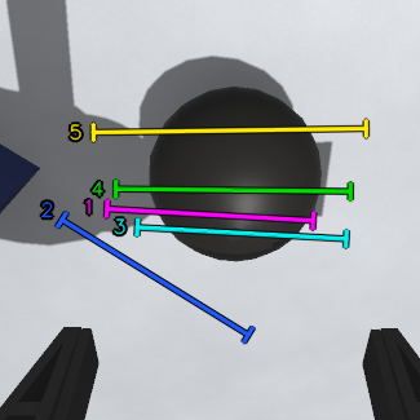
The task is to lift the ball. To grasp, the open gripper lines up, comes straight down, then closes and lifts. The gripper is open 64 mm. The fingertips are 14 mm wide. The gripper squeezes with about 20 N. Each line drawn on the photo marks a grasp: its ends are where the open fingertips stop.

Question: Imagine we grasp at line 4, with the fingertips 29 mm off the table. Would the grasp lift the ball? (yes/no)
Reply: yes
